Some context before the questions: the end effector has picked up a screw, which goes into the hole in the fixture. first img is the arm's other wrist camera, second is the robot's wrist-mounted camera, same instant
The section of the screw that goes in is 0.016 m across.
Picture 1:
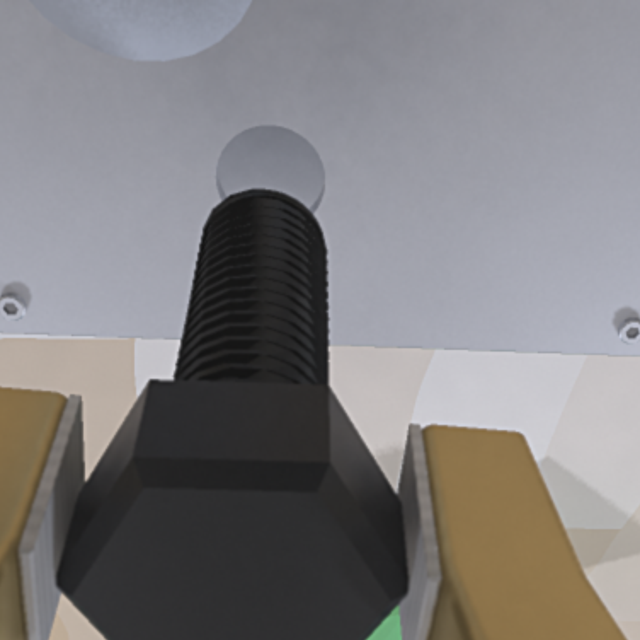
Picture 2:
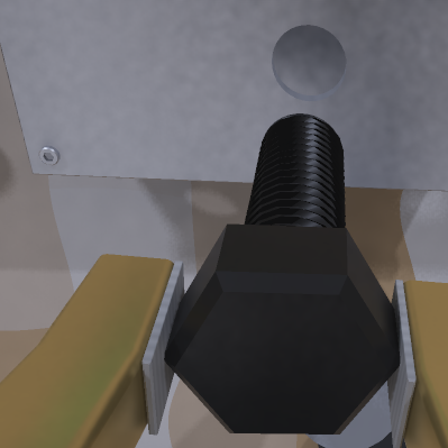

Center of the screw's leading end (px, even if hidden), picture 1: [264, 246]
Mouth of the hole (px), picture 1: [270, 180]
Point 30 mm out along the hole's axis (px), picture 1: [263, 267]
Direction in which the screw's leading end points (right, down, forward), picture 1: [-0.05, -0.63, 0.78]
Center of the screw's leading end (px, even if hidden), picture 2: [302, 152]
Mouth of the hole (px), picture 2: [309, 64]
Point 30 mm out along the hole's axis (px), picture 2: [304, 113]
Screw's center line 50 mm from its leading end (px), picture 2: [288, 303]
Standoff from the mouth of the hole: 36 mm
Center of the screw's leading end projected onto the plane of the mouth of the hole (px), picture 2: [307, 88]
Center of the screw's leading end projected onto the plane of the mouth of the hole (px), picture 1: [273, 145]
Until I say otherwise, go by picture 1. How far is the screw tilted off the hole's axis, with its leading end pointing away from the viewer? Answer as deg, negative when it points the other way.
0
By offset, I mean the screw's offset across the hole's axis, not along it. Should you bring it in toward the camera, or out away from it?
Out away from it
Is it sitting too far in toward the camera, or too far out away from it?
Too far in toward the camera
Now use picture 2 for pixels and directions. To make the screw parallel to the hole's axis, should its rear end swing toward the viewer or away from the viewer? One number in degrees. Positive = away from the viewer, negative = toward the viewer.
0
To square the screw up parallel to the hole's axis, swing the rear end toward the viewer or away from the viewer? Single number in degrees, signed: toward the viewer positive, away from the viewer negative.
0
